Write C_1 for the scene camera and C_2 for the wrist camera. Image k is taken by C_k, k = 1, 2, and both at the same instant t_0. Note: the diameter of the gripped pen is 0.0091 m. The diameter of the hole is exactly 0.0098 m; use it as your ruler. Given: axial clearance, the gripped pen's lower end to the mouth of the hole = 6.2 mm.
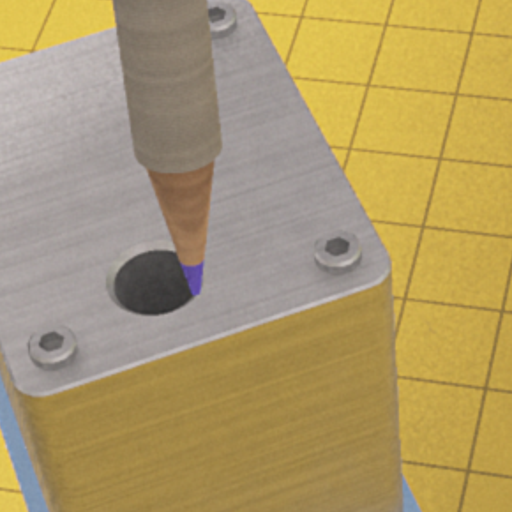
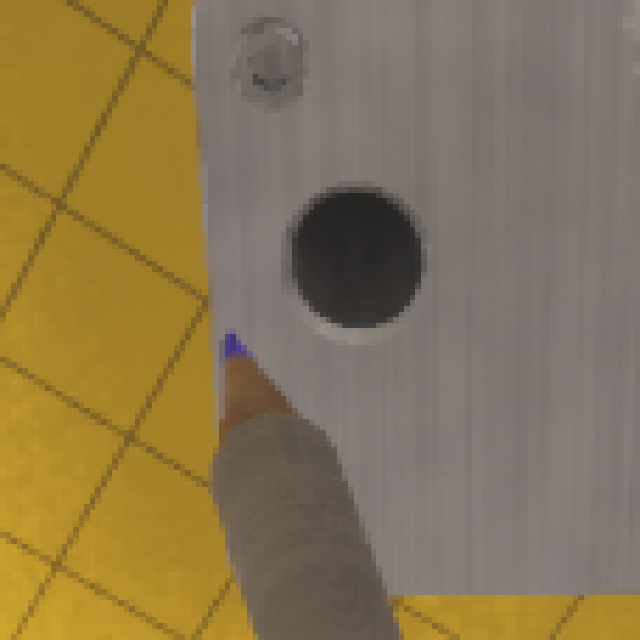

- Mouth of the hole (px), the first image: (155, 277)
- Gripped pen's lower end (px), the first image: (196, 292)
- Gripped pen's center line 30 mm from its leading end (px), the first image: (165, 50)
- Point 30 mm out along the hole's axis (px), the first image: (116, 83)
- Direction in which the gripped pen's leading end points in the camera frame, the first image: [0.08, 0.74, 0.66]
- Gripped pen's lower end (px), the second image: (229, 338)
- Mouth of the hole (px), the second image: (357, 265)
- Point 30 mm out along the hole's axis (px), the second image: (358, 455)
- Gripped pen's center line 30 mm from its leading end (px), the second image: (305, 568)
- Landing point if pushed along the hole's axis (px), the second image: (231, 301)
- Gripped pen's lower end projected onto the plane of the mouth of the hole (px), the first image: (202, 328)
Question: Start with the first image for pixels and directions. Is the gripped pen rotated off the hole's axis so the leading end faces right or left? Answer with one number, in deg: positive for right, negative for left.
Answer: -2.5
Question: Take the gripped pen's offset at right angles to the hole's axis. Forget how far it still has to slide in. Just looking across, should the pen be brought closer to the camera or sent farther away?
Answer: farther away
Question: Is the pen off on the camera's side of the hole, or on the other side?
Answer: the camera's side
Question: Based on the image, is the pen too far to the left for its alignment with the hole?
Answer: No
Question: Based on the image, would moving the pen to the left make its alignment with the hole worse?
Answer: No
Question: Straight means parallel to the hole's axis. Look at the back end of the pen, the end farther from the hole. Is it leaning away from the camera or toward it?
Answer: Away
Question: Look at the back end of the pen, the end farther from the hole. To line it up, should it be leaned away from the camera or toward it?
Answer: Toward it
